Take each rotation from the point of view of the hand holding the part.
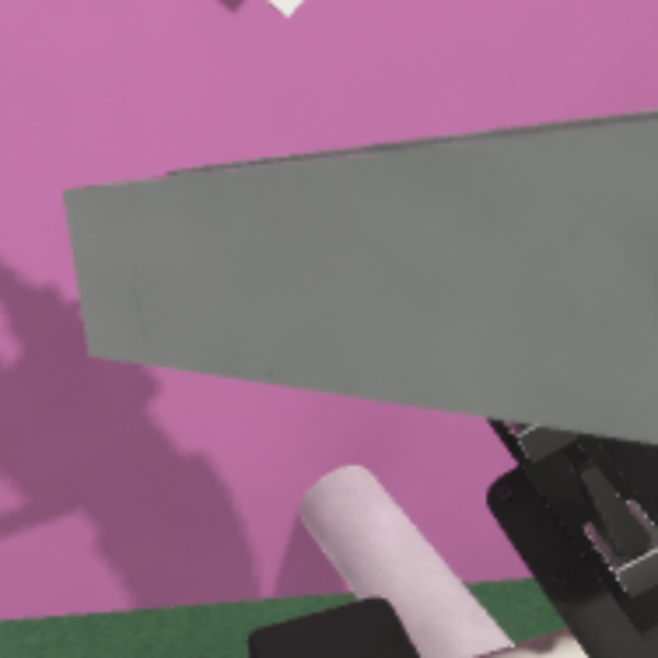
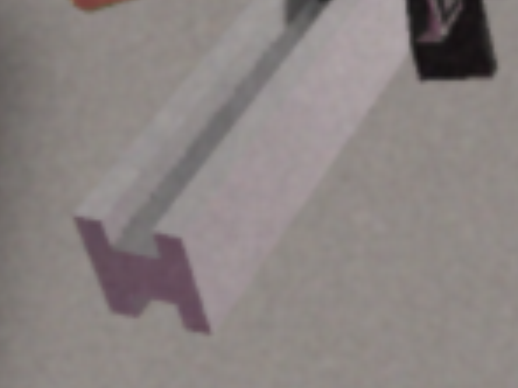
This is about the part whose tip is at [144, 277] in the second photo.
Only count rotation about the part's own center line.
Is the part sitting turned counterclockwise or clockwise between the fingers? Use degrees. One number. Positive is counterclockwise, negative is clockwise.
10
